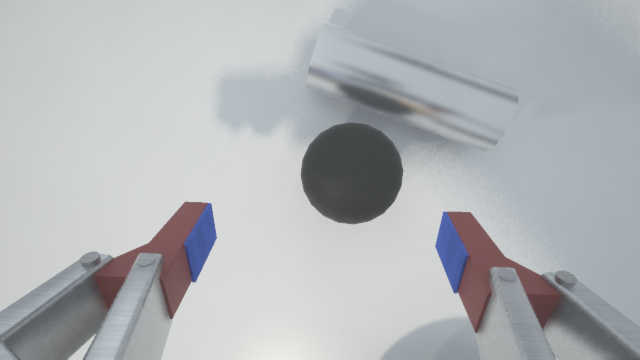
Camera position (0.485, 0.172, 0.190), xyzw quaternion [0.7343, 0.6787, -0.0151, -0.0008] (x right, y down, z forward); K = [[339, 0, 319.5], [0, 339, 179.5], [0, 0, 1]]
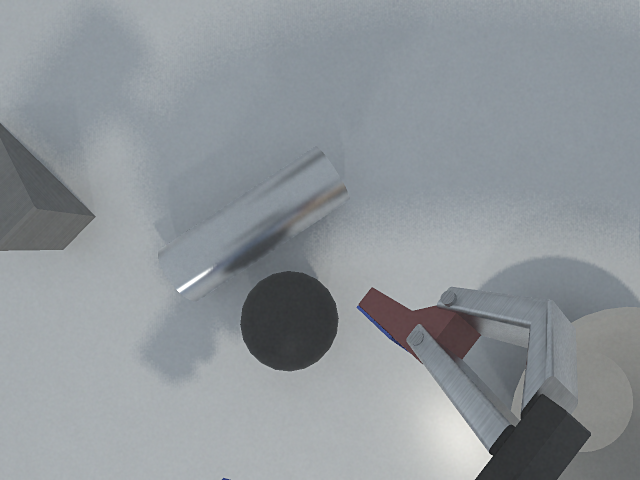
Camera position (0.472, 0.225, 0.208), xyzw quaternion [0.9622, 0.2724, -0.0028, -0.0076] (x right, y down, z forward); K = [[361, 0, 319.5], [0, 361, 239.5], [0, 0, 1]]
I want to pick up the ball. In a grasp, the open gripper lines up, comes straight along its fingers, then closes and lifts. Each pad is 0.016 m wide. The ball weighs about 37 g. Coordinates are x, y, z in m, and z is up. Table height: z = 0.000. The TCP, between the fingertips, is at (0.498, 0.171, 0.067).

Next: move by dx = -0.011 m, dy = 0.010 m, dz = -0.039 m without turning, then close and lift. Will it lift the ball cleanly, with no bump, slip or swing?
Yes.

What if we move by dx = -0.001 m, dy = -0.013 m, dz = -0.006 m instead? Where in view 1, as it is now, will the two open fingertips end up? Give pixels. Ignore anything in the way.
(187, 218) and (399, 226)

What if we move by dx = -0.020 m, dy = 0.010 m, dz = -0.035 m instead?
(256, 169) and (431, 175)

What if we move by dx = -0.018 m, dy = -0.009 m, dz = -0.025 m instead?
(210, 175) and (395, 182)

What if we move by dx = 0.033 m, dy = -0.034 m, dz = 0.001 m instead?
(126, 318) and (351, 328)
